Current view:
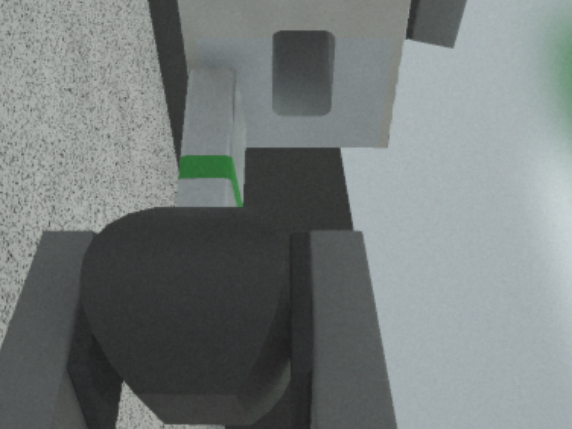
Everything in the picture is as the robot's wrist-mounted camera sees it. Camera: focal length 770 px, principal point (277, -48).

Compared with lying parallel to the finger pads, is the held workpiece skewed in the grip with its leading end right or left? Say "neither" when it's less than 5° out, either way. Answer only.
neither
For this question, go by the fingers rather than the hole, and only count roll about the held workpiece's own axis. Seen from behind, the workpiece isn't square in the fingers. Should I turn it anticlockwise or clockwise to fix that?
clockwise
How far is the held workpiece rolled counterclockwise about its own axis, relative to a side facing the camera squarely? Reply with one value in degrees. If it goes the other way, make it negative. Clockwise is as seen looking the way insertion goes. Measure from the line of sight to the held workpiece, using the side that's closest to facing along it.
+8
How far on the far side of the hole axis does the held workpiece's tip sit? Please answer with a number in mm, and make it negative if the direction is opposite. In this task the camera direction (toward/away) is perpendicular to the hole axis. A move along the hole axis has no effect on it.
+4.2
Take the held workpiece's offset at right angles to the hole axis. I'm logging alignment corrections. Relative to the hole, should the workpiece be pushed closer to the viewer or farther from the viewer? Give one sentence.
It should be pushed closer to the viewer.
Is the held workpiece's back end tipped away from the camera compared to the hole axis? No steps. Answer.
Yes
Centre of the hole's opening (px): (302, 76)
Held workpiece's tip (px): (219, 97)
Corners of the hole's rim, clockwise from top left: (270, 30), (336, 30), (330, 116), (272, 116)
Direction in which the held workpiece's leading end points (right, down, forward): [0.02, -0.77, 0.63]
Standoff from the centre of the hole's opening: 1.3 mm
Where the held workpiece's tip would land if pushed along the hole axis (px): (220, 90)
